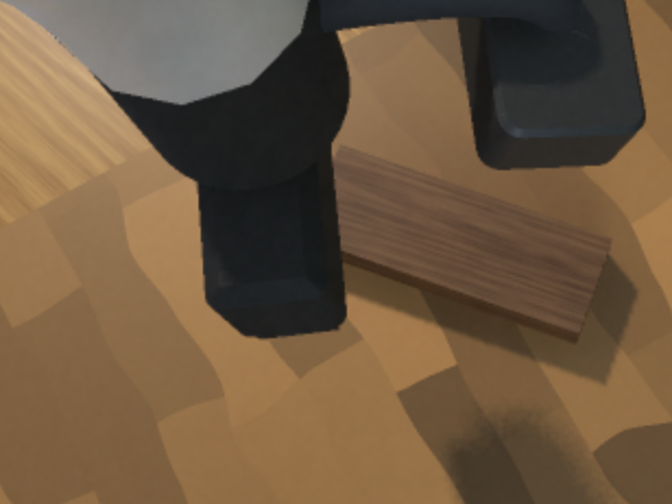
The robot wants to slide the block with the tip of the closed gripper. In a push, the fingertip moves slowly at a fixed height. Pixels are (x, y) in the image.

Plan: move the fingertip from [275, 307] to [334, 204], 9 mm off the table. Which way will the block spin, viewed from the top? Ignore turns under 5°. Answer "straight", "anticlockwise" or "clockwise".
clockwise
